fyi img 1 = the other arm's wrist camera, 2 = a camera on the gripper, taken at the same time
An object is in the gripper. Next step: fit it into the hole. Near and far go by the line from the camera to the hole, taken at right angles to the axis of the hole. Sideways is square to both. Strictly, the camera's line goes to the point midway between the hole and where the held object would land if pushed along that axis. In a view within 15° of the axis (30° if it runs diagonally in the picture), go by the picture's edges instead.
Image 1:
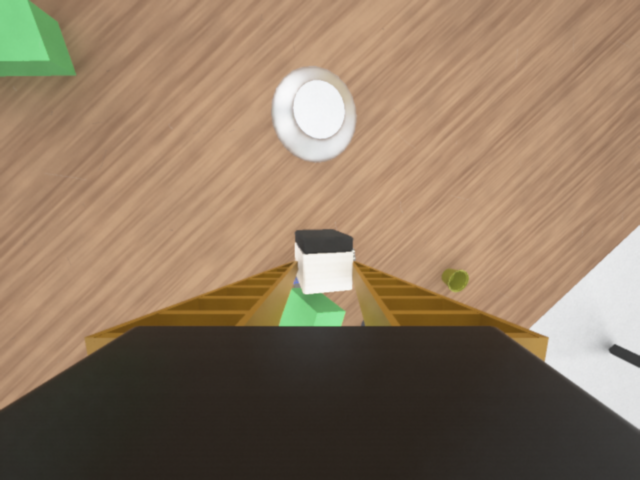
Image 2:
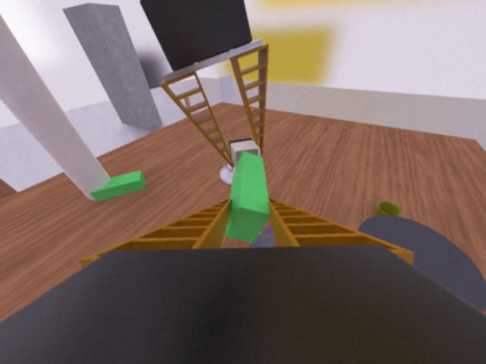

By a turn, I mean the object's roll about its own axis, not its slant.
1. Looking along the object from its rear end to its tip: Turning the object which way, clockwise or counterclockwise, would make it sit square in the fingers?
Counterclockwise
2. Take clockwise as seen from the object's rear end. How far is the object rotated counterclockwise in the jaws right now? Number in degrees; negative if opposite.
-22.4
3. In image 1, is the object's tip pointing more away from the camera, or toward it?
Toward
